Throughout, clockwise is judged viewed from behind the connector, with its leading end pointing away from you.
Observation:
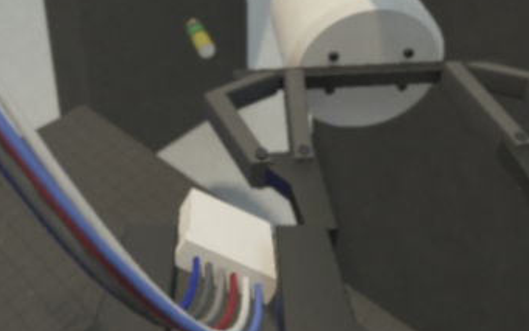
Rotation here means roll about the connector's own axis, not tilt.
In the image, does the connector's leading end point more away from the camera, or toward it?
Away

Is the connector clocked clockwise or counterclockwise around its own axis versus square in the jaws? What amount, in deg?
28 degrees clockwise

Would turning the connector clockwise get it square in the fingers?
No
